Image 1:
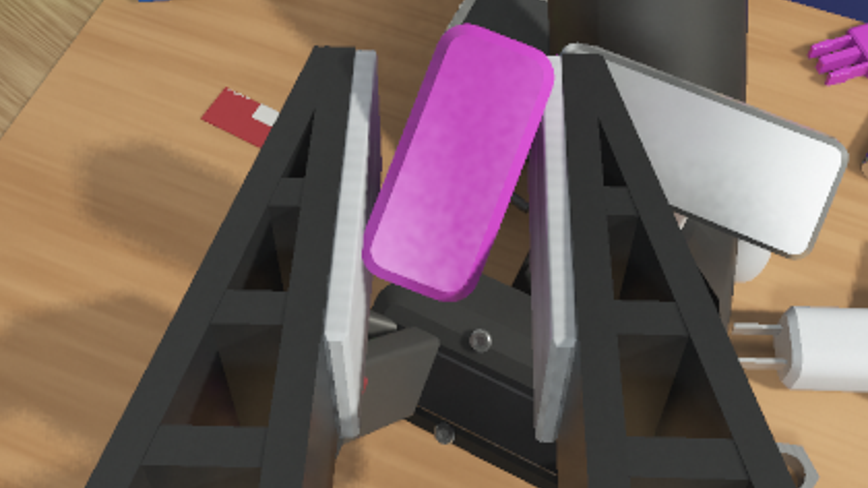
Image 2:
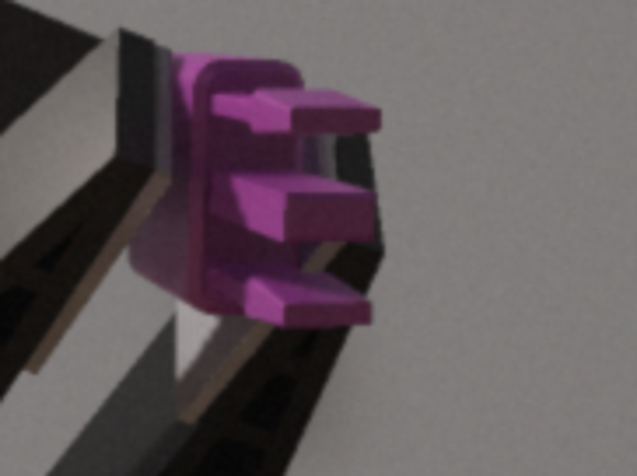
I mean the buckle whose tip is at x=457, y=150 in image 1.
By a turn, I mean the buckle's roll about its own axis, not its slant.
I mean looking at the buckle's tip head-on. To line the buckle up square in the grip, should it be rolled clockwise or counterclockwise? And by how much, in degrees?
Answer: Clockwise, 20 deg
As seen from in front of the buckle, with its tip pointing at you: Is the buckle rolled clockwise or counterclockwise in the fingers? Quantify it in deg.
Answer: Counterclockwise, 20 deg
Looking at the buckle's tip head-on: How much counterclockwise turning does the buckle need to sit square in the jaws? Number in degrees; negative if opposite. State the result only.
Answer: -20
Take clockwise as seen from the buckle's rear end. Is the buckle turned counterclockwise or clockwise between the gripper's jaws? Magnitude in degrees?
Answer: Clockwise, 20 deg
